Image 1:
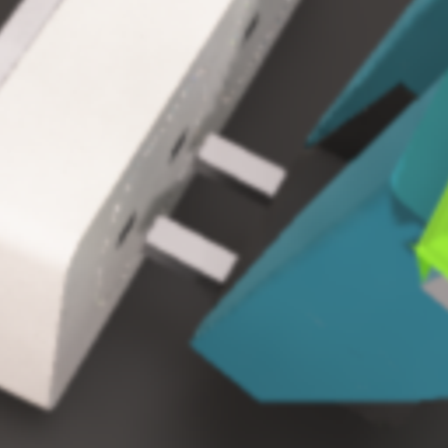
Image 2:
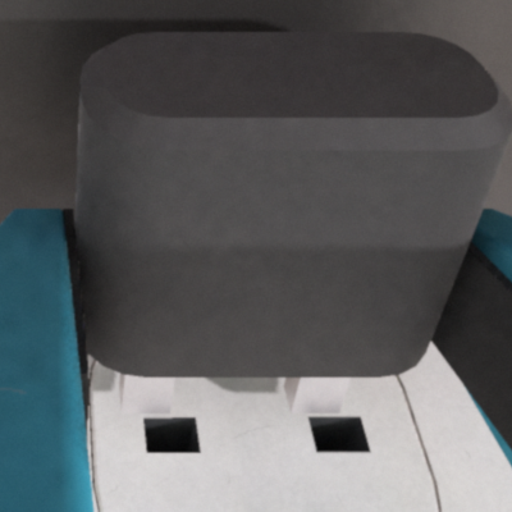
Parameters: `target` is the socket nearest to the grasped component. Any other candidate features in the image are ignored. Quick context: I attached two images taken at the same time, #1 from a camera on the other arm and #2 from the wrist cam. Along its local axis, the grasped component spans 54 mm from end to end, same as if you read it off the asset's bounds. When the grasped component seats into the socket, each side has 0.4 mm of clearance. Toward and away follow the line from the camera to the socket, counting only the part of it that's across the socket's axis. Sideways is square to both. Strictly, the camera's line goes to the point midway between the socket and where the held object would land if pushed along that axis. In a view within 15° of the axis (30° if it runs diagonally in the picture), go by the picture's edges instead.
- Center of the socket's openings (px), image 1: (152, 187)
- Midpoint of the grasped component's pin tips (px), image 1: (173, 190)
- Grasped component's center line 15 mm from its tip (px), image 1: (248, 230)
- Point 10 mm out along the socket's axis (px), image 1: (204, 209)
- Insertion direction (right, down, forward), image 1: [-0.87, -0.39, 0.29]
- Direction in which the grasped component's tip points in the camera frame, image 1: [-0.86, -0.47, 0.20]
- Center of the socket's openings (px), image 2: (255, 434)
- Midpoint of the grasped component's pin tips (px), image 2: (227, 401)
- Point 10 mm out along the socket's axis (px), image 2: (267, 397)
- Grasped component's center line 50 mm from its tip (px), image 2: (289, 101)
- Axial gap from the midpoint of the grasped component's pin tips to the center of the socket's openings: 3 mm
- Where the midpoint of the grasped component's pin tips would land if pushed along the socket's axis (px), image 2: (224, 412)
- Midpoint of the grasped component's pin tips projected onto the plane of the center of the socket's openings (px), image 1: (159, 184)
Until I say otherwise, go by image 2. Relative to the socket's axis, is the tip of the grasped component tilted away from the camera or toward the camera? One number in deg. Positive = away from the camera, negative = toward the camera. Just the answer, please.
-7
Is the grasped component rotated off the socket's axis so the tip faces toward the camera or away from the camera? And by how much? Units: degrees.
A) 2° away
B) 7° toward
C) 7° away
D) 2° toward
B
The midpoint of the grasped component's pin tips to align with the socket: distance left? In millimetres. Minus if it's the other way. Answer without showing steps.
-5
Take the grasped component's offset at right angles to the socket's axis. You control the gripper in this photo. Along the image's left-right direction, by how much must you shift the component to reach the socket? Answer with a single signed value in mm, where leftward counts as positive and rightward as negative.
-5 mm
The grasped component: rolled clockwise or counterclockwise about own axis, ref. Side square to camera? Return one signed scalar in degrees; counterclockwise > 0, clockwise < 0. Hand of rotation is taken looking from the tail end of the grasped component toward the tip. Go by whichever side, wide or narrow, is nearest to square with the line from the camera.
20
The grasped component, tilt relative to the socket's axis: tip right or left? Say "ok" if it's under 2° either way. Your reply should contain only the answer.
Right
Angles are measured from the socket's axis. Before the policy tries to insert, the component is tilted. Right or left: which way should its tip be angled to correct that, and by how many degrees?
Left, 3 degrees
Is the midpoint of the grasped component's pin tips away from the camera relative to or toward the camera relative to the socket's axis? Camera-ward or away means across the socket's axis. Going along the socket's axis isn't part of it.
Away
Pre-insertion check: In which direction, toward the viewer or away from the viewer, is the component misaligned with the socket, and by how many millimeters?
Away from the viewer, 1 mm
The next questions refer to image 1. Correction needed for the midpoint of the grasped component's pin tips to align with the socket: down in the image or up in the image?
Down
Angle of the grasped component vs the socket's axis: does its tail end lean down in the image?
Yes
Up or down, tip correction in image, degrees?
Down 5°
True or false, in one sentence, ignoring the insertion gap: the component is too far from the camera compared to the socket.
True, it is too far from the camera.
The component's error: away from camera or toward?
Away from the camera.
